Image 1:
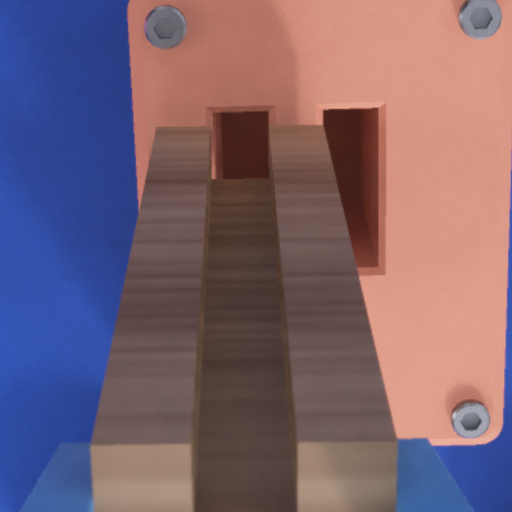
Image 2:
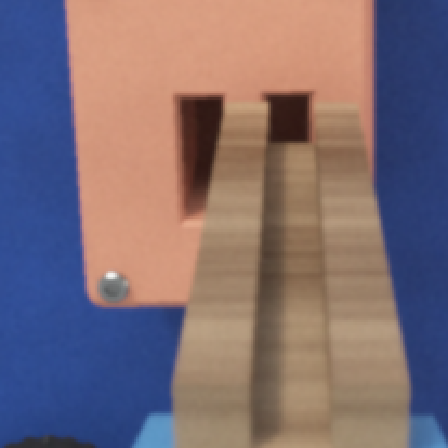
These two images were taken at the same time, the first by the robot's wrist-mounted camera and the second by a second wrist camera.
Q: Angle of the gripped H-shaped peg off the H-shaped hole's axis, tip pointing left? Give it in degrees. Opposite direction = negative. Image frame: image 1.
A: 0.7
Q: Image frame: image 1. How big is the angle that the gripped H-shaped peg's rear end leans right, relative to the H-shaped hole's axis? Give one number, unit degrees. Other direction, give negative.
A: 0.7
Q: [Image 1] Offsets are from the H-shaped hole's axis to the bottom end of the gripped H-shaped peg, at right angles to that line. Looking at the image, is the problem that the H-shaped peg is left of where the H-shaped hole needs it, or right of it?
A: It's left of it.
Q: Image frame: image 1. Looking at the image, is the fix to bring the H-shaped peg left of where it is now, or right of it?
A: The fix is to bring it right.
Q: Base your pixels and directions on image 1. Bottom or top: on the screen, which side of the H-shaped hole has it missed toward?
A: bottom
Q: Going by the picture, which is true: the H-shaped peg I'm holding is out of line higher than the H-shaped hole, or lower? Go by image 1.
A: lower
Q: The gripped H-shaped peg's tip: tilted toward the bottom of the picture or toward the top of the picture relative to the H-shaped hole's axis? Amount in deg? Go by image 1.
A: Up, 1.0°
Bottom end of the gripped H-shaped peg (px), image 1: [240, 206]
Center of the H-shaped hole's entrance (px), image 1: [297, 192]
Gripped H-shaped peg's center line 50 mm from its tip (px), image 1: [242, 323]
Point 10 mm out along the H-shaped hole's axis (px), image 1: [299, 210]
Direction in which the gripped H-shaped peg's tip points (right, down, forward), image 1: [-0.01, -0.39, 0.92]
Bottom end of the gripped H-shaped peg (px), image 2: [291, 165]
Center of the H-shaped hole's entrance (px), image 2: [246, 160]
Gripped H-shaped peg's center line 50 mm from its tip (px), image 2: [291, 267]
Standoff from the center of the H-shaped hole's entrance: 5 mm
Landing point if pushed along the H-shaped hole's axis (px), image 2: [291, 156]
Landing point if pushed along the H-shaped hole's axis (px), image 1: [241, 198]
